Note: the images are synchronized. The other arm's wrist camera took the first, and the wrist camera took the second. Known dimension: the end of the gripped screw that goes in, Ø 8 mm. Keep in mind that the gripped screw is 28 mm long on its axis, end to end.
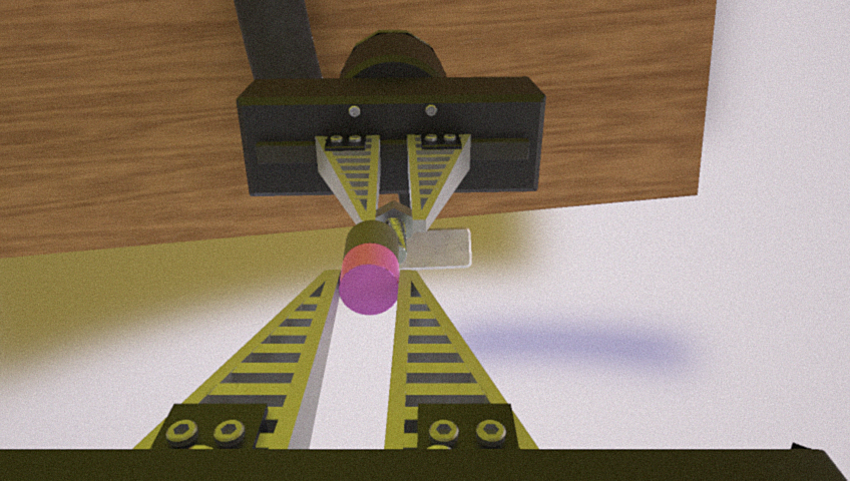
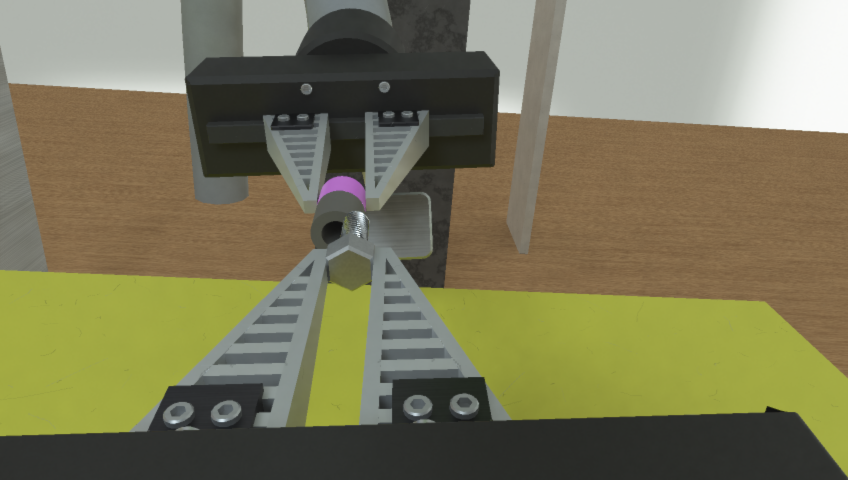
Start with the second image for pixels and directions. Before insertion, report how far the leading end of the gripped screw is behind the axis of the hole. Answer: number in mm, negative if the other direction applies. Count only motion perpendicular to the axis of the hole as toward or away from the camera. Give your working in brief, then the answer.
Tip at [356, 221], hole at [336, 234]
Gap along the axis ≈ 1.7 mm
Pushed straight in, it lands at [356, 219]
Its miss has a component of 18.1 px toward the viewer
Scale that way ≈ 2.87 px/mm
Offset = 18.1 / 2.87 = 6.3 mm
Final answer: -6.3
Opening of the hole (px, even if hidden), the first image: [372, 243]
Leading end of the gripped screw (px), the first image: [394, 255]
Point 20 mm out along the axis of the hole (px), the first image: [374, 216]
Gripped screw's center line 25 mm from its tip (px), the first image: [394, 221]
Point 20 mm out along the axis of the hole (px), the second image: [330, 268]
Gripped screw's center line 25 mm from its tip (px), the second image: [350, 264]
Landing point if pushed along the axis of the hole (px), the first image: [394, 257]
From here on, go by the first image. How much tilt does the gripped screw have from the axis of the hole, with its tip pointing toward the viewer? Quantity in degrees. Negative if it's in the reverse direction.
0
